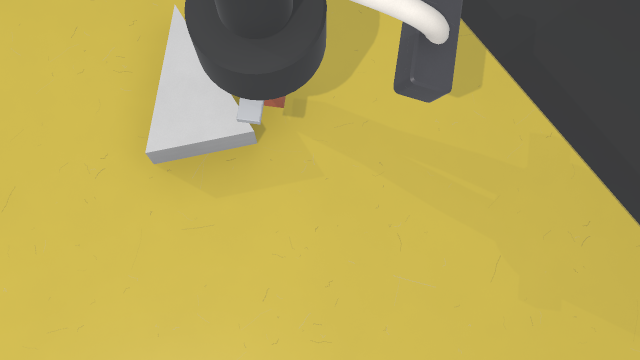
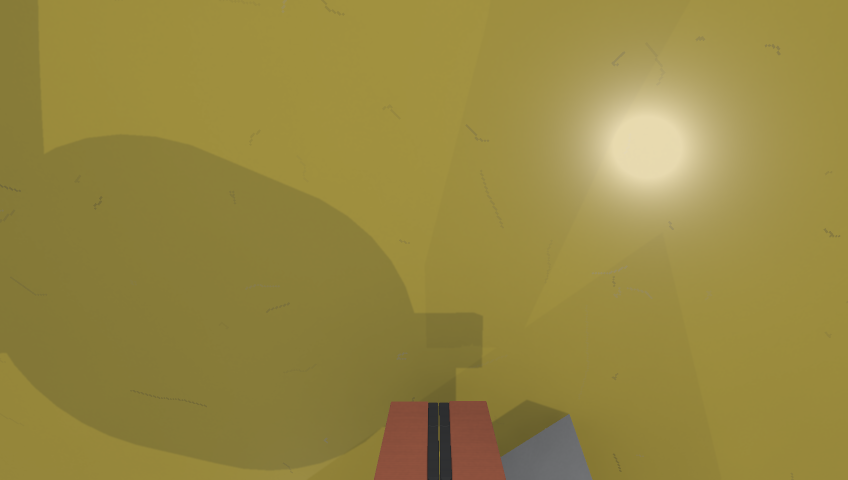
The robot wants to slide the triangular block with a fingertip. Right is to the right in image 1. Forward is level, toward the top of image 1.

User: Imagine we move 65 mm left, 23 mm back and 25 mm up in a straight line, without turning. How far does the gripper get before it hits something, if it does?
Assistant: About 12 mm
